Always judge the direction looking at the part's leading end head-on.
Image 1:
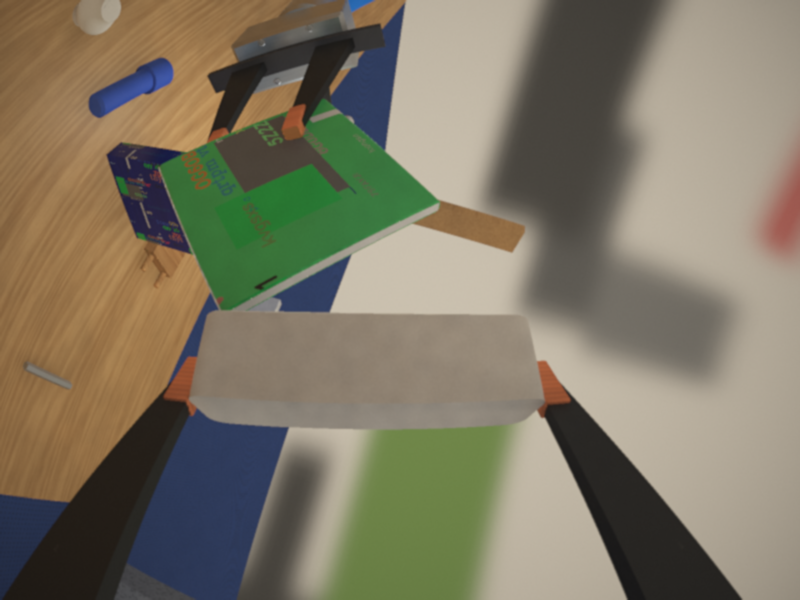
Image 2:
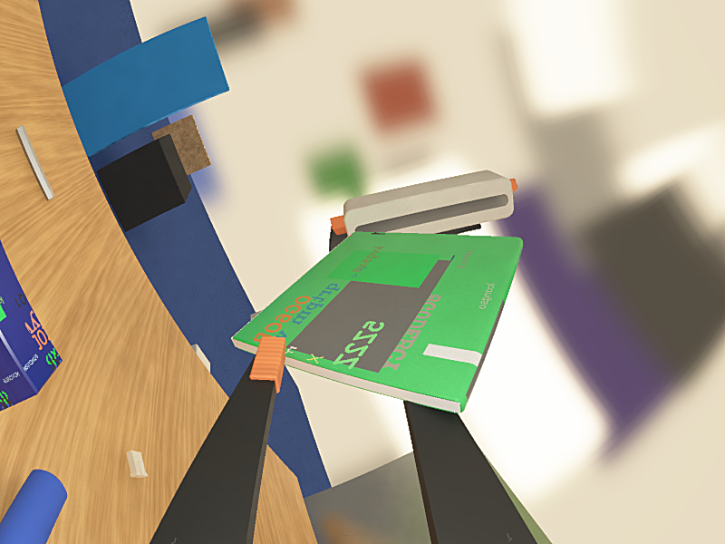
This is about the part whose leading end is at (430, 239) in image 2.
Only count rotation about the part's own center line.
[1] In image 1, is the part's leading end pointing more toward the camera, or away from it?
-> toward
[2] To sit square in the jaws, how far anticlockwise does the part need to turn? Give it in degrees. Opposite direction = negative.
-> 18
